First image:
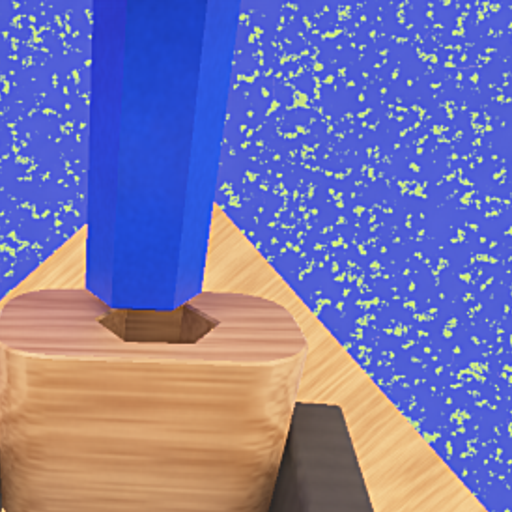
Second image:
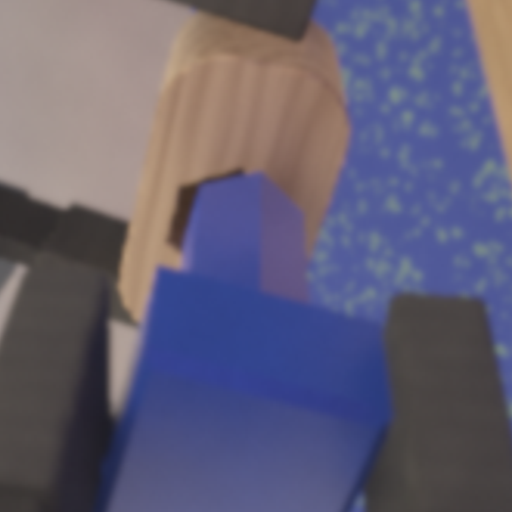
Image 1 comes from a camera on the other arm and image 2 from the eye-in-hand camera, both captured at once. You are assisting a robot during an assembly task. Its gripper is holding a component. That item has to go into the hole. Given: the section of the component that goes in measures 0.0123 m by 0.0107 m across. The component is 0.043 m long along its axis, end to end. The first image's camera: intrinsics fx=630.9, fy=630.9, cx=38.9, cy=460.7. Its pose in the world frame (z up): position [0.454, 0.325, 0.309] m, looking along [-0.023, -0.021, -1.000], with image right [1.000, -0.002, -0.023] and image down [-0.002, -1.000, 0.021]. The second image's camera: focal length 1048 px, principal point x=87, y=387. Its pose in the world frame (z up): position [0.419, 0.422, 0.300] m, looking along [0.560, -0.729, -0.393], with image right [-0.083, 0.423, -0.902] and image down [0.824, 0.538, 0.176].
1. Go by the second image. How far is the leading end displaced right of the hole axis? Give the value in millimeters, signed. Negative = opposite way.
1.8
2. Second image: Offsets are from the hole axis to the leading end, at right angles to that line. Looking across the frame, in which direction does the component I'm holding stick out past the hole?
To the right.
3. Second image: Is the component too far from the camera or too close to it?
Too close to the camera, by 1.4 mm.
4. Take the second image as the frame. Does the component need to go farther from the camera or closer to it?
Farther from the camera, by 1.4 mm.
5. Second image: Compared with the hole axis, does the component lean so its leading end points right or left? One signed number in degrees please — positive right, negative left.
0
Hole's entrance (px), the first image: x=157, y=320
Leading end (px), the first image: x=142, y=292
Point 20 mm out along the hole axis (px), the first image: x=177, y=107
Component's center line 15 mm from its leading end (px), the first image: x=154, y=136
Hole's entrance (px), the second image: x=225, y=225
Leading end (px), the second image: x=243, y=224
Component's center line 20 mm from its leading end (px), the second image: x=239, y=320
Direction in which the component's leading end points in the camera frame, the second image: [0.14, -0.55, 0.83]
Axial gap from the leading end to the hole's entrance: 2.5 mm
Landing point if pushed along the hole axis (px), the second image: x=243, y=214
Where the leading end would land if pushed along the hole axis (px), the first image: x=140, y=314
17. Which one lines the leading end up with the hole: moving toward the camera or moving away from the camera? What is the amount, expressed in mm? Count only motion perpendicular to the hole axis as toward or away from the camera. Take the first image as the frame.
Toward, 1.4 mm
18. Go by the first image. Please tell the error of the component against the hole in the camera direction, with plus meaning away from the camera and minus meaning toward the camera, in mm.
+1.4 mm
